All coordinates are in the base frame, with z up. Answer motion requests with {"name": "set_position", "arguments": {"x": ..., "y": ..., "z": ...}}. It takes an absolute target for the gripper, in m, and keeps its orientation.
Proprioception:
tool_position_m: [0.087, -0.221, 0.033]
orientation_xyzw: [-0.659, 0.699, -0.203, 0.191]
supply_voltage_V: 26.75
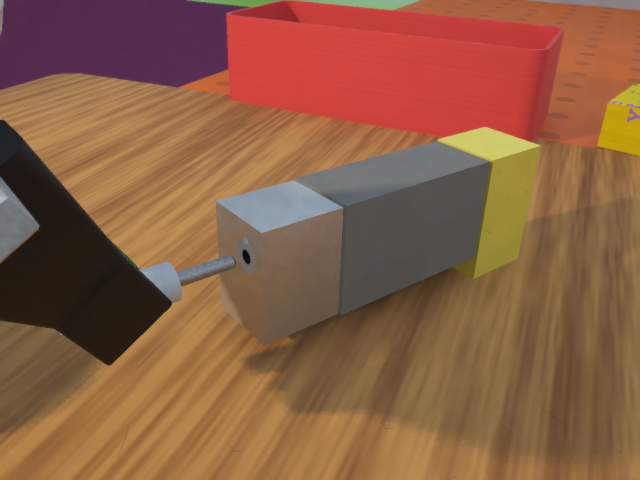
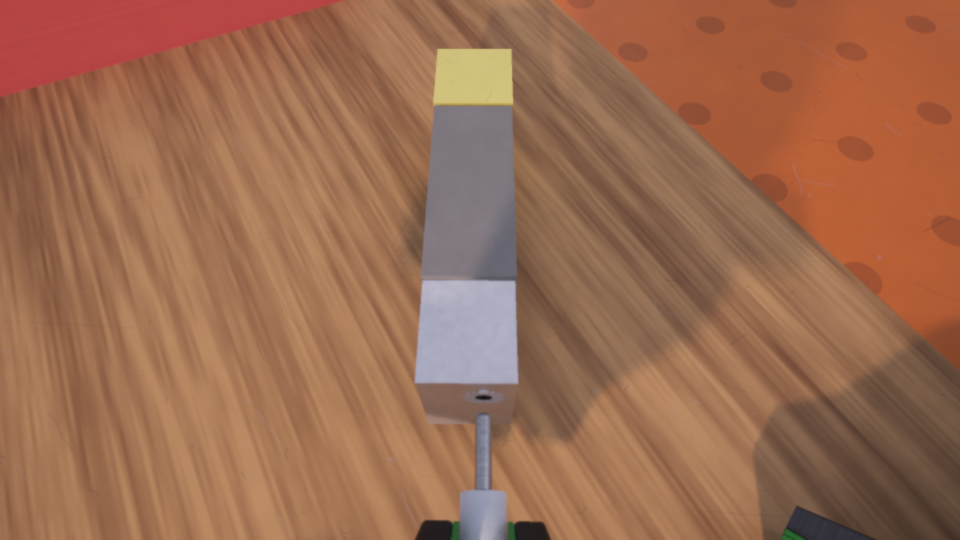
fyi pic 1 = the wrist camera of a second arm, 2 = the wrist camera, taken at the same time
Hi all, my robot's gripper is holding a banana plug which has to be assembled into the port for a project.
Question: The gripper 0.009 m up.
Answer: {"name": "set_position", "arguments": {"x": 0.087, "y": -0.221, "z": 0.042}}
